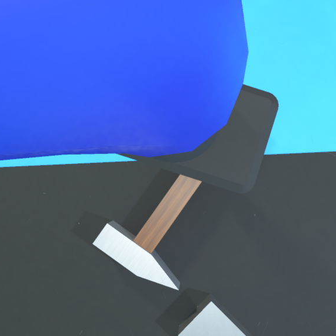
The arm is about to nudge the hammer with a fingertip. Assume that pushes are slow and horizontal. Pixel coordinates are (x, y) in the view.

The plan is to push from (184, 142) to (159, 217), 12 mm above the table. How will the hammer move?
It slides, and turns clockwise by about 20° (seen from above).
